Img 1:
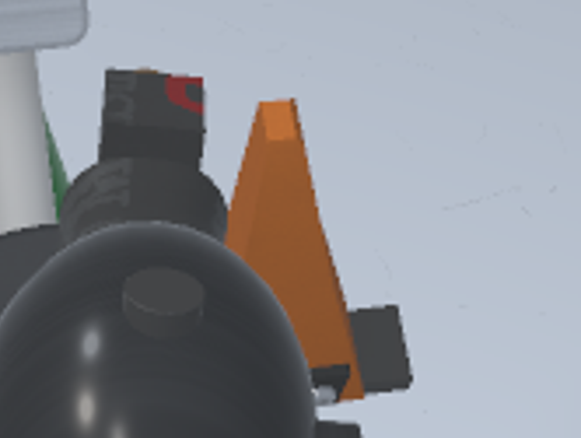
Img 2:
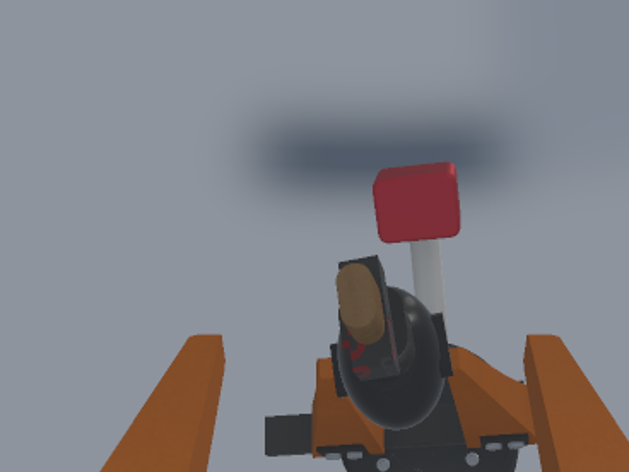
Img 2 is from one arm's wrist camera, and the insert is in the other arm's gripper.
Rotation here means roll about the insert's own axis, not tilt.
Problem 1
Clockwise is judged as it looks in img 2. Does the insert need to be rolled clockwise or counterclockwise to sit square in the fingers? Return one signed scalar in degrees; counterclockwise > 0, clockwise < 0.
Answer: -6

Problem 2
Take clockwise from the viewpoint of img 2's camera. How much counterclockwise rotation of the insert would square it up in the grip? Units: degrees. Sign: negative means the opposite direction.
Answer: -6

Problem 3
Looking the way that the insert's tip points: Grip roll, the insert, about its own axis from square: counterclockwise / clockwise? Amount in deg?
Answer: clockwise, 6°

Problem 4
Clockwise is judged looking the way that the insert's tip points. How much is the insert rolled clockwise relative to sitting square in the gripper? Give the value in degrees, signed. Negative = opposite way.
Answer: 6
